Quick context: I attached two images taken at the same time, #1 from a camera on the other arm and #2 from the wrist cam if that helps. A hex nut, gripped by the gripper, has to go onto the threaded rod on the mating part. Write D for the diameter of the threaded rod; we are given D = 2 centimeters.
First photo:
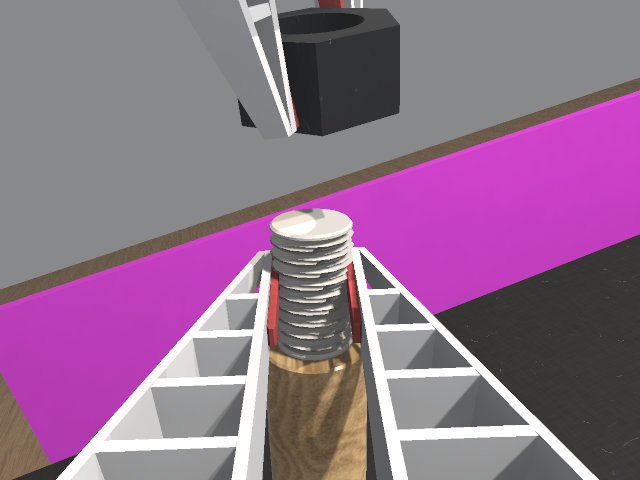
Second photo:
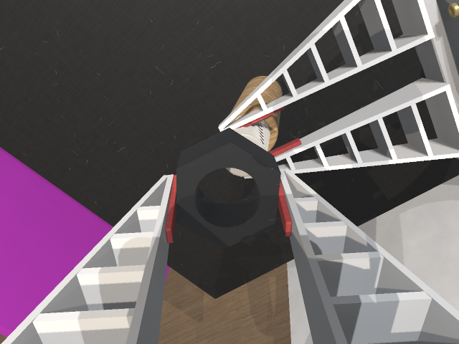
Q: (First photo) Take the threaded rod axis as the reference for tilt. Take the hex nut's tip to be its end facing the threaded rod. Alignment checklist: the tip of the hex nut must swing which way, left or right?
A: left
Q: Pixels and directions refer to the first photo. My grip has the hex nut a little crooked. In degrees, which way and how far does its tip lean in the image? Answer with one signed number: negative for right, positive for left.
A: -3°
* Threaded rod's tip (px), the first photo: (310, 221)
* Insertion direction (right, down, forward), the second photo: [0.15, -0.39, 0.91]
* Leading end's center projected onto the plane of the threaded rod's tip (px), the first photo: (321, 218)
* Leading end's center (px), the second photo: (226, 177)
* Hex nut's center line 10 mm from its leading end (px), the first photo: (315, 58)
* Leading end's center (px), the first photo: (319, 105)
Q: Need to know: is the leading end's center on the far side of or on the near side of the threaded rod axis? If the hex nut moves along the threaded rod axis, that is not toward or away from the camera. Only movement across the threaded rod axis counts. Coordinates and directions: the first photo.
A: Far side
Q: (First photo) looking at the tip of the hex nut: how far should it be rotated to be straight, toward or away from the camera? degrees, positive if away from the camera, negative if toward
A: -10°
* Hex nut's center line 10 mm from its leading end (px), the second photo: (226, 189)
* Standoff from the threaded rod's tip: 25.9 mm
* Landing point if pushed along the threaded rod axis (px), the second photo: (236, 152)
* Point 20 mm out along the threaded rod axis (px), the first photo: (308, 134)
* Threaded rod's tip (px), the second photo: (242, 156)
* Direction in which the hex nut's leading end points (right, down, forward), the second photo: [-0.03, -0.37, 0.93]
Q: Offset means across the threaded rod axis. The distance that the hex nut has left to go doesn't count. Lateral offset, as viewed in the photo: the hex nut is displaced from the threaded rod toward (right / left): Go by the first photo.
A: Right
